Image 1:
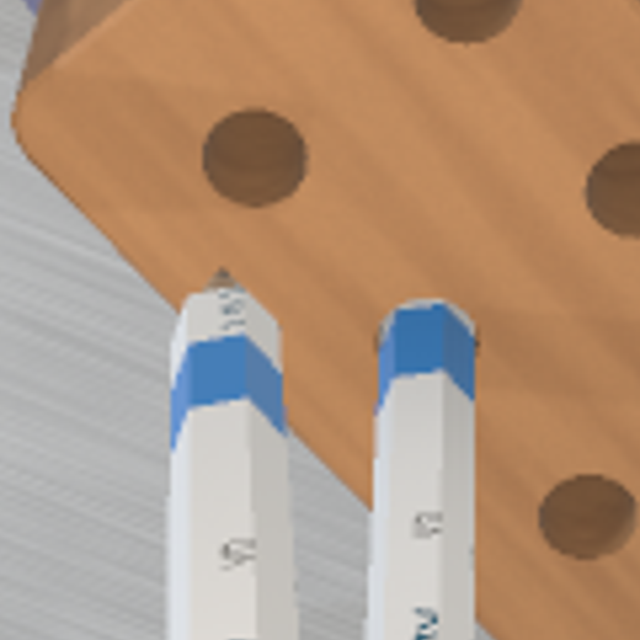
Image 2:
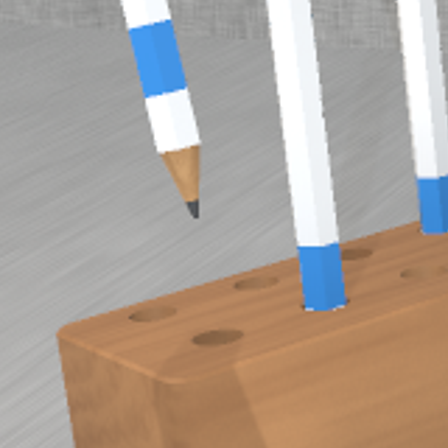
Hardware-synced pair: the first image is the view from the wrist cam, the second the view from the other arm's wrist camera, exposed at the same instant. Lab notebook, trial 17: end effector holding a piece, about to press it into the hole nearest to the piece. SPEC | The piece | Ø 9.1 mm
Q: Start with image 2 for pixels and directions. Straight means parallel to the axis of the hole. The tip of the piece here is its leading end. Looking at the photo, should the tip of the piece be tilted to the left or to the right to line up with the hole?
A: To the left.

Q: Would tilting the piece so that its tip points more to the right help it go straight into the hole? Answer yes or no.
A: no

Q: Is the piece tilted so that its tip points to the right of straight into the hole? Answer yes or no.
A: yes

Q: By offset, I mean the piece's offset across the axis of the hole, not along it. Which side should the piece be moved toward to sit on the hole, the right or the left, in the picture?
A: right

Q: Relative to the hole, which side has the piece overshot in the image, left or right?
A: Left

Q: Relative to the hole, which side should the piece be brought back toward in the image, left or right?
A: Right

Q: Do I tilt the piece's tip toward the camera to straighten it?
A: No.

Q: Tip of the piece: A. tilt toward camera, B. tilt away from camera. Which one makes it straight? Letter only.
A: B

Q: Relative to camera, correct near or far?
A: Far

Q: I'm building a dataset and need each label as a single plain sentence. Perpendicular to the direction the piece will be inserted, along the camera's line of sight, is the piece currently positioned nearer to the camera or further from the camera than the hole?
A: It is positioned nearer to the camera.
